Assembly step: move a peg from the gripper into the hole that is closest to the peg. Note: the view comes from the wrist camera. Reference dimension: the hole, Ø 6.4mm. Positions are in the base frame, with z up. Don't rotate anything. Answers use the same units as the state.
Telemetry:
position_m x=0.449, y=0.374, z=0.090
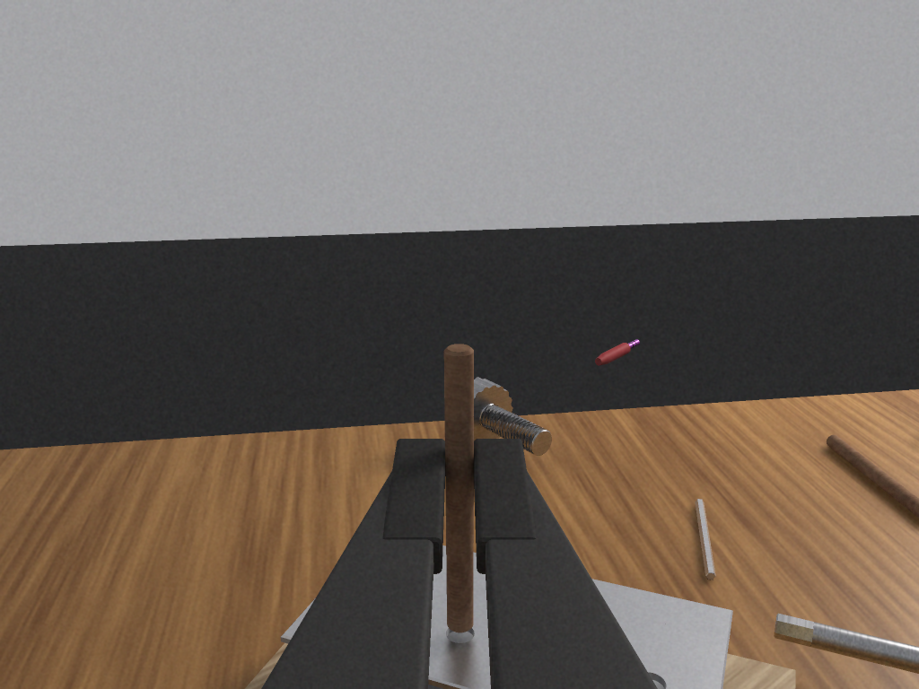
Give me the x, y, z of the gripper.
x=0.449, y=0.374, z=0.090
